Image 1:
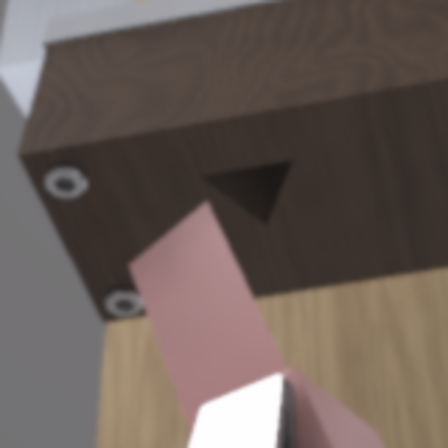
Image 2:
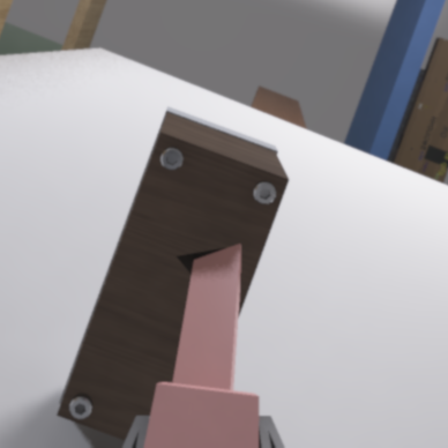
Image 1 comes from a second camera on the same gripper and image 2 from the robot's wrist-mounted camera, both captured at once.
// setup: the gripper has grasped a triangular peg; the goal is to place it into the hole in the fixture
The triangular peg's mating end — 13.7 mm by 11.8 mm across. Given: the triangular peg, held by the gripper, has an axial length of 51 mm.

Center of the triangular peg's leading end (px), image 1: [184, 246]
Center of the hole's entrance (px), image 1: [252, 187]
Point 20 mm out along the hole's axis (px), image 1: [248, 297]
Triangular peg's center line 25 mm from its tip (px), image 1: [243, 380]
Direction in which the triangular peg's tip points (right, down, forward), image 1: [-0.38, -0.48, 0.79]
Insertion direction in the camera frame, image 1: [-0.02, -0.59, 0.81]
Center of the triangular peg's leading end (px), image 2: [224, 262]
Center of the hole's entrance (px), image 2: [203, 266]
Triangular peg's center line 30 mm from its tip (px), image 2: [211, 389]
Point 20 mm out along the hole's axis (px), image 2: [203, 311]
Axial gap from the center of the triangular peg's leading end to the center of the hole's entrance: 11.6 mm
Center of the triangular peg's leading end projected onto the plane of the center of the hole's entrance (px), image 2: [223, 240]
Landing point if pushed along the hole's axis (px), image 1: [190, 185]
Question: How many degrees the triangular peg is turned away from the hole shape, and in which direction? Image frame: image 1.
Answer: 20° counterclockwise
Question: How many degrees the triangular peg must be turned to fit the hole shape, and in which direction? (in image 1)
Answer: 20° clockwise
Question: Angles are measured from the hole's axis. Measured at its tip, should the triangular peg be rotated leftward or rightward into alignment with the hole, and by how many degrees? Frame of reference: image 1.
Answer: Rightward, 20°
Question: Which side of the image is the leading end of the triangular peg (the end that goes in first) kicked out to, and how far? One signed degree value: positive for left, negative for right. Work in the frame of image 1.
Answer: 20°
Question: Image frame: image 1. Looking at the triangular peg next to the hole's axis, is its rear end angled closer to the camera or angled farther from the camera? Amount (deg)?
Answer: Closer, 7 degrees
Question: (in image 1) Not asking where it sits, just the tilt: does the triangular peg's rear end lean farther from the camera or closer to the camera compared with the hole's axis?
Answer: Closer
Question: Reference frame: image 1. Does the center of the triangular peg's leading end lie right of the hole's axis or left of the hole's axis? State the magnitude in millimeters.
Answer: Left, 9.1 mm
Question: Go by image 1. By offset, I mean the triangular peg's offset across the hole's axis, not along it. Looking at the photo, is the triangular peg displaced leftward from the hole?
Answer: Yes
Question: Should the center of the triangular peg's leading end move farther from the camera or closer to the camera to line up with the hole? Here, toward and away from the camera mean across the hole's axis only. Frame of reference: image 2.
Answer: Farther
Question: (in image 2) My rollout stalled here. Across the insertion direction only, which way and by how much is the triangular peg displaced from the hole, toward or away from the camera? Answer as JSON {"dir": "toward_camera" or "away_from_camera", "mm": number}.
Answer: {"dir": "toward_camera", "mm": 7.1}
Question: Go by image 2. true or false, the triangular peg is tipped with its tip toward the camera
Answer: true
